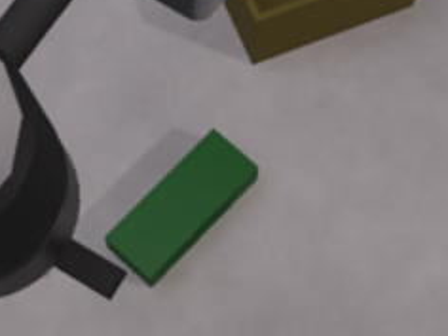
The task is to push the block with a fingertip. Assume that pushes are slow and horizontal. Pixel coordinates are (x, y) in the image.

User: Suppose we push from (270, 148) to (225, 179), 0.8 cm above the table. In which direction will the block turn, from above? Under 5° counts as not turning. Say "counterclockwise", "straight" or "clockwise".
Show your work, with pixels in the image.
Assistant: In the image, it goes mostly left.
The center of mass is at (182, 207).
The push's line passes through the center of mass.
Pushing left, through the center of mass, slides it with almost no turn.
Answer: straight
